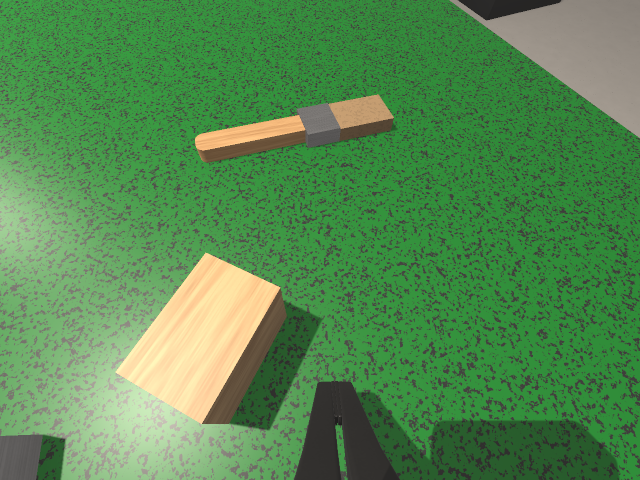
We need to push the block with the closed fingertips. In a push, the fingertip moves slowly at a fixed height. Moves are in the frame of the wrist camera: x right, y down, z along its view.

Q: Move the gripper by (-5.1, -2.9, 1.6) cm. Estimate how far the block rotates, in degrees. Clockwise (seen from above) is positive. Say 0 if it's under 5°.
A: -20

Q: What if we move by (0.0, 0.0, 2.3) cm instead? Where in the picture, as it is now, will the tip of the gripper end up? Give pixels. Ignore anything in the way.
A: (332, 363)

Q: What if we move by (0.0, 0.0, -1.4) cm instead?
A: (336, 402)

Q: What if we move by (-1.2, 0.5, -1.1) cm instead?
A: (305, 411)

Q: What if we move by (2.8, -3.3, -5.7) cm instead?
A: (464, 357)
